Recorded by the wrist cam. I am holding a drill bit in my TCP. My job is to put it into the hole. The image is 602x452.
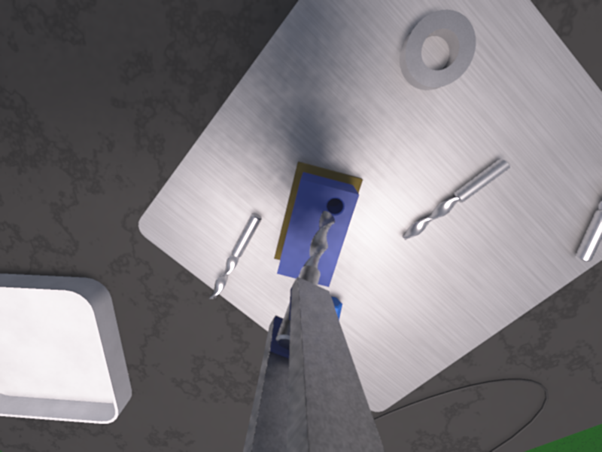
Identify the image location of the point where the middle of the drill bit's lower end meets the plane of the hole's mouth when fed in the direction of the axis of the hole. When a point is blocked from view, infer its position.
[328, 211]
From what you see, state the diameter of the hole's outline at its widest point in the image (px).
17 px
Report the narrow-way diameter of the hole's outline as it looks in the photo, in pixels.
16 px
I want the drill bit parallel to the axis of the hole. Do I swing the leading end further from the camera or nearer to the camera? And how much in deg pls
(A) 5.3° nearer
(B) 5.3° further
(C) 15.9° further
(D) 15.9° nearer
C
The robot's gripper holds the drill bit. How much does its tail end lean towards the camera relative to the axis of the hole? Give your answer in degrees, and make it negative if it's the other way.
-15.9
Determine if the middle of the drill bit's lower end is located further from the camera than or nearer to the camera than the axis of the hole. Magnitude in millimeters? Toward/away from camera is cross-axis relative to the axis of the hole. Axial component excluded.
Further, 3 mm
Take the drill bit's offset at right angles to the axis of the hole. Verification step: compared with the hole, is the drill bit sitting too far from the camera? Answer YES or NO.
YES
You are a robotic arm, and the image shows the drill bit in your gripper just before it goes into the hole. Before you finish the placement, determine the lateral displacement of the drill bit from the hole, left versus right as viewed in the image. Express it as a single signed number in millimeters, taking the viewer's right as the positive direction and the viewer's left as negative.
-5 mm
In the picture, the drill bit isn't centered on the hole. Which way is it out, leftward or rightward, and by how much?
Leftward, 5 mm
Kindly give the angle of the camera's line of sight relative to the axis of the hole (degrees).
14.7°
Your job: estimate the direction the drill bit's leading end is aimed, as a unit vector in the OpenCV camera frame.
[0.26, -0.59, 0.77]
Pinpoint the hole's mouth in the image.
[335, 206]
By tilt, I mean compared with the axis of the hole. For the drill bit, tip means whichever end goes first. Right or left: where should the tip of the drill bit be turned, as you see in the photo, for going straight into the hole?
left
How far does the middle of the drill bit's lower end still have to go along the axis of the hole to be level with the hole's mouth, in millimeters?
Can't tell exactly from nearly end-on: roughly 6 to 26 mm. A side view would help.
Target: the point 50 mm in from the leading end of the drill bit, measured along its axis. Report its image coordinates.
[311, 270]
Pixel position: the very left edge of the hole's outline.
[326, 208]
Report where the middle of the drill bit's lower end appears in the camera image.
[328, 216]
